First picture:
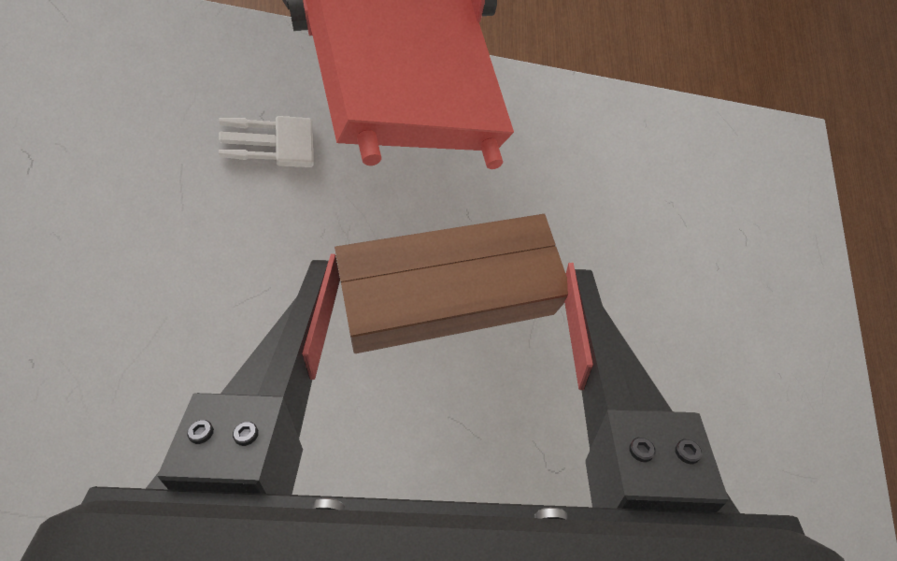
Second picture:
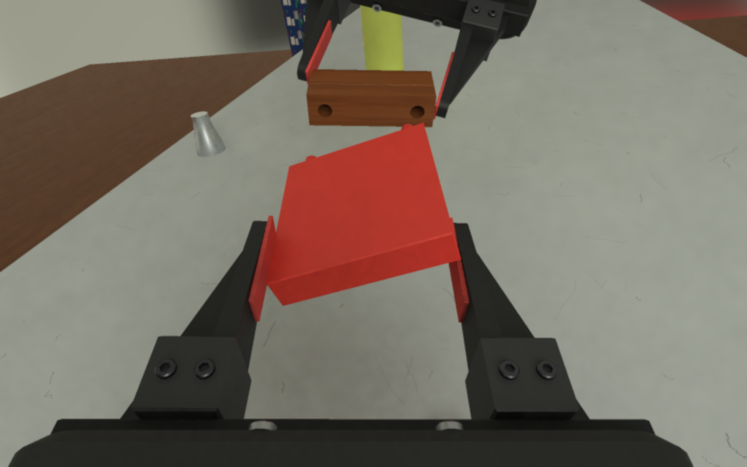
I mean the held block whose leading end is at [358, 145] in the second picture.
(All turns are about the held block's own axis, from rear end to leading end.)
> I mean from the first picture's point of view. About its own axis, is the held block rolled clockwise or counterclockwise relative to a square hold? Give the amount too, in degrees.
Clockwise, 19.8 degrees
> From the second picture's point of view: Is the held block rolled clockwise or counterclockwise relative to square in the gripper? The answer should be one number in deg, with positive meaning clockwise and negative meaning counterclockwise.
-19.8
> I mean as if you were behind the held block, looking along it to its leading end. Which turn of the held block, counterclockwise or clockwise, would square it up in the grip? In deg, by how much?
Clockwise, 19.8 degrees
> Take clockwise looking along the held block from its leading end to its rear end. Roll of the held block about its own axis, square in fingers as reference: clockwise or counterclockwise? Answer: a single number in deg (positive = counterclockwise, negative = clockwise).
-19.8
